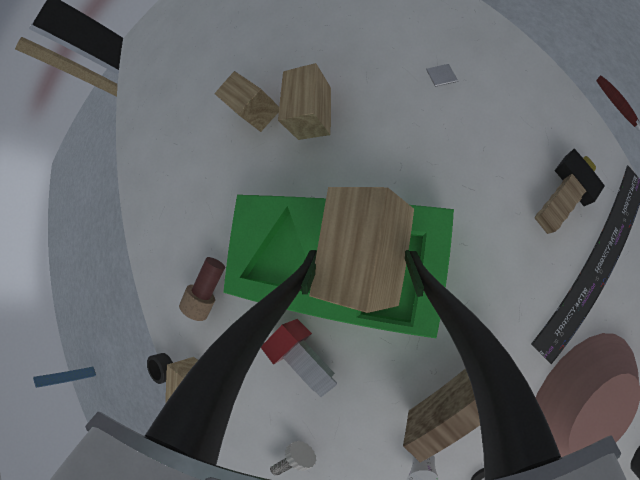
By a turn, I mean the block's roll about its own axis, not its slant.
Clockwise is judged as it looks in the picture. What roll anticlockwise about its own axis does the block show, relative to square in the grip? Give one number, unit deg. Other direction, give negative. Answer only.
-10

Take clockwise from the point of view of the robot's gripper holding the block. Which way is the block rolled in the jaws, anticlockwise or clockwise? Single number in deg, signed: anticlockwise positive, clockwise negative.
-10
